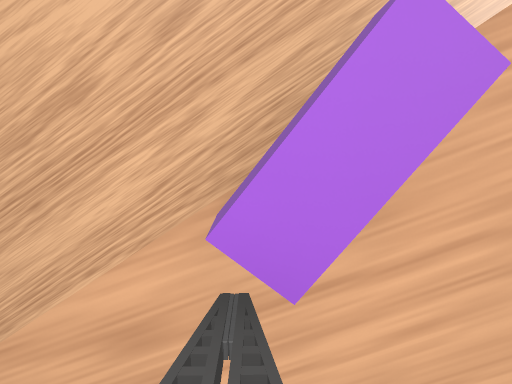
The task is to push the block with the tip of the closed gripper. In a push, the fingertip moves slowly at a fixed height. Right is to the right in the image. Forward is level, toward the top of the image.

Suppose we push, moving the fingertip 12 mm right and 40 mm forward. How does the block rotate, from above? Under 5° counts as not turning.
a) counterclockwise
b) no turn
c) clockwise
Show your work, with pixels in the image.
The push goes from (234, 300) to (265, 201).
In the image, it goes mostly up.
The center of mass is at (336, 152). Projected to the push's height, it's at (332, 151).
The push's line passes left of the center of mass.
Pushing up, left of the center of mass, turns it clockwise.
Answer: c
